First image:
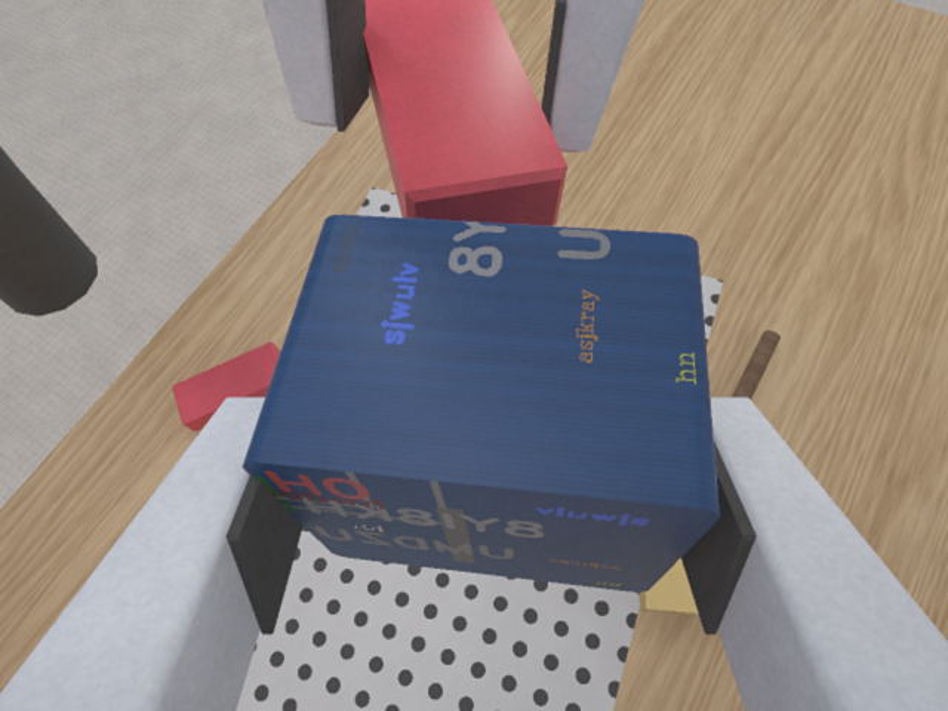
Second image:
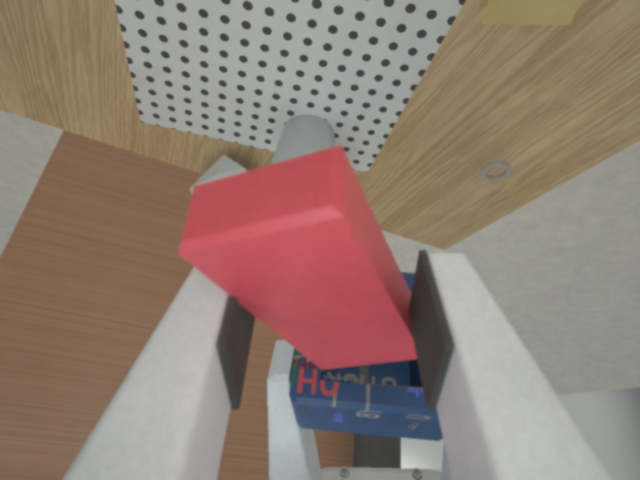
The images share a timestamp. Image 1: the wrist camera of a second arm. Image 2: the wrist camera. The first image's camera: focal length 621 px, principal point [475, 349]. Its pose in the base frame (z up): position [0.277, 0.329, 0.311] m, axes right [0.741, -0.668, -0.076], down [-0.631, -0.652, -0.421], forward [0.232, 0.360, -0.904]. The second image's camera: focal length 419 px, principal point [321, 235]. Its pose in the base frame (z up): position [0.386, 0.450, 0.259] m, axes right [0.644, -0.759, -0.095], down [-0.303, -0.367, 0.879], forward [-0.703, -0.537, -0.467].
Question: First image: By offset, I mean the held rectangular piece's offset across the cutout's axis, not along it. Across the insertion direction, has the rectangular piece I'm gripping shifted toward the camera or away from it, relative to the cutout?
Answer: It has shifted toward the camera.
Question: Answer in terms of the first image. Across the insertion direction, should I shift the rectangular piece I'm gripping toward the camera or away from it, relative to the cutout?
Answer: I should shift it away from the camera.
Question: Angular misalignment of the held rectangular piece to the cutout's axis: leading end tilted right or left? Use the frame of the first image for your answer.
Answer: right
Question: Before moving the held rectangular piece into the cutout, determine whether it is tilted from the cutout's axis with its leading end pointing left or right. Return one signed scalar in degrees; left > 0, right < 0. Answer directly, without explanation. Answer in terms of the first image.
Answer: -21
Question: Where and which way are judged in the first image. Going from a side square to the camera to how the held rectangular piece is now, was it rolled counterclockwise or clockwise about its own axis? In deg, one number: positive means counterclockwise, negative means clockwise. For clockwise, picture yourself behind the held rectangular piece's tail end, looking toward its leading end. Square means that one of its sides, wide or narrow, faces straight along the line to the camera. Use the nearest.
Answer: 16
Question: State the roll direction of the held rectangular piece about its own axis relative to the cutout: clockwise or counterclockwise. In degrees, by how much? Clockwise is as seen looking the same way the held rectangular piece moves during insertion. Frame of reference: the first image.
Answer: counterclockwise, 5°
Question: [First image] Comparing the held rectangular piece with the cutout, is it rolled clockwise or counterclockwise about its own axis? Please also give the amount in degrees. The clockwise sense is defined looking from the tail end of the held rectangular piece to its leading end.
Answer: counterclockwise, 5°
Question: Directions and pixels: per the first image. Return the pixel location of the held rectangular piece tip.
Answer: [487, 214]
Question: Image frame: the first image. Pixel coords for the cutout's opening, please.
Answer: [493, 286]
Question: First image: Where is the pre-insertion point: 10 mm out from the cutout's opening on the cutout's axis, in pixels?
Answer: [501, 234]
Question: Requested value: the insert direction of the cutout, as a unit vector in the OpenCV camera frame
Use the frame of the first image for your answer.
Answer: [-0.12, 0.85, -0.51]
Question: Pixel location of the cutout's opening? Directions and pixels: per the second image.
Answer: [375, 352]
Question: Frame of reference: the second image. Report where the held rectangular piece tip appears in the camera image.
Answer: [370, 340]
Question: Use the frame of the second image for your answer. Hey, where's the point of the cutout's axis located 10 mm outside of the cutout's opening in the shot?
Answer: [379, 339]
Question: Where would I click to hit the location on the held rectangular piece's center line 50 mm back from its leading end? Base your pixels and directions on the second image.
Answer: [282, 228]
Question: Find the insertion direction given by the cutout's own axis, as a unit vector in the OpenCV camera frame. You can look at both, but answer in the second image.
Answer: [0.01, 0.57, 0.82]
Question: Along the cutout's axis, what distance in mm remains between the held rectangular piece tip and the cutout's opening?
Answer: 13 mm
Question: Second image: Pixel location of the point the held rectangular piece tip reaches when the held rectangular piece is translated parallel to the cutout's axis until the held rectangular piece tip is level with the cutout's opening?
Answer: [366, 356]
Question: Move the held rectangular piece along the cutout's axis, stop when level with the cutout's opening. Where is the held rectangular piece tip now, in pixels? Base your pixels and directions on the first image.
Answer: [477, 279]
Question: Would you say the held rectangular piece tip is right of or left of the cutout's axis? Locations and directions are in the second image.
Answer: left
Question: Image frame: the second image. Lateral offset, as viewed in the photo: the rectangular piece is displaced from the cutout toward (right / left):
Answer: Left
